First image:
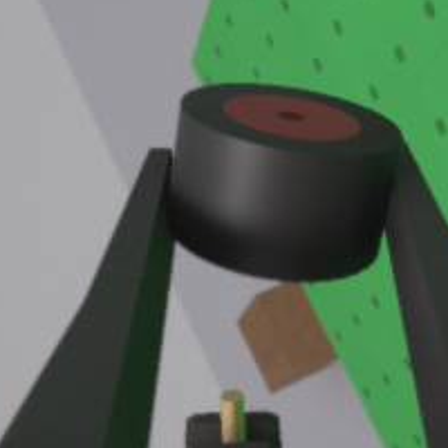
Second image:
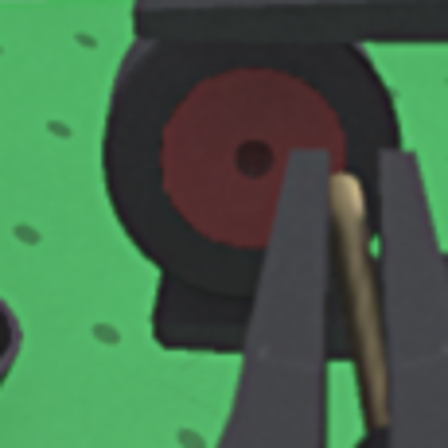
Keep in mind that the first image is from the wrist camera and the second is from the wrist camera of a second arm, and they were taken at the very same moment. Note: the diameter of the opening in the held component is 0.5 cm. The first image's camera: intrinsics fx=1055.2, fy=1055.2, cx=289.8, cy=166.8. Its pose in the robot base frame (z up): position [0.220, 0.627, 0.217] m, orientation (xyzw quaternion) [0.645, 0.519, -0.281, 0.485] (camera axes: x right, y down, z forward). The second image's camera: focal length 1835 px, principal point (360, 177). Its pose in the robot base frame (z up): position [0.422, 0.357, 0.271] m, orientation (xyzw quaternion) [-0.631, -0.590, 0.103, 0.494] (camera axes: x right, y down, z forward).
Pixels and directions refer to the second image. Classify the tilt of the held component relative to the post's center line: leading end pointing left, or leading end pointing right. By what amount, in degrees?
1° right
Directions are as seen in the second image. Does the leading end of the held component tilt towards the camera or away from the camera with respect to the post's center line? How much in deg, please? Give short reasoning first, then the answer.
Leading end at (254, 159)
20 mm back along its center line: (247, 122)
If it were straight, that would be at (247, 97)
The difference has a component of 24.1 px away from the camera
At about 6.94 px/mm, that's 24.1 / 6.94 = 3.5 mm
Its rear end leans asin(3.5 / 20) = 10° that way, so its leading end points towards the camera
Answer: 10° towards
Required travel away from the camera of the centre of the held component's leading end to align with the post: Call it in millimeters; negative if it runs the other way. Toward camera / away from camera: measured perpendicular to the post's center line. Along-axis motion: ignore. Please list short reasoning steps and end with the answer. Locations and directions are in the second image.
The second image: leading end at (254, 159), post at (339, 191)
The first image: leading end at (272, 236), post at (232, 395)
Let g be the gap along the axis, d the offset away from the second image's camera, and s the offset to the right in the second image
s ≈ -9.2 mm
In the second image it looks 6.0 mm out along the axis: 0.43 g - 0.9 d - 0.05 s = 6.0
In the first image it looks 26.6 mm out along the axis: 0.85 g - 0.09 d - 0.52 s = 26.6
Solving: g = 26.3 mm, d = 6.4 mm
Answer: -6.4
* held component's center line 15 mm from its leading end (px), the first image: (285, 154)
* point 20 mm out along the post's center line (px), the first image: (227, 292)
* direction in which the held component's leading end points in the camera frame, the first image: [-0.16, 0.93, 0.33]
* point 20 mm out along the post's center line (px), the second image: (325, 119)
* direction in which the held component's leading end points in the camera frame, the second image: [0.10, 0.25, -0.96]
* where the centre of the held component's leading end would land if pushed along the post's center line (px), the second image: (264, 257)
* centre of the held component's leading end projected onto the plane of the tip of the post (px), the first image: (275, 369)
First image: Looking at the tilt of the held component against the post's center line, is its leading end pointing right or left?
left
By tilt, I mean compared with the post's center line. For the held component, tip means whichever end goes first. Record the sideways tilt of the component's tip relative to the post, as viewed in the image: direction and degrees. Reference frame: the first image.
Left, 10°
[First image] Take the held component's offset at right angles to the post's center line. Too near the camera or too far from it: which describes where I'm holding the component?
Too far from it.
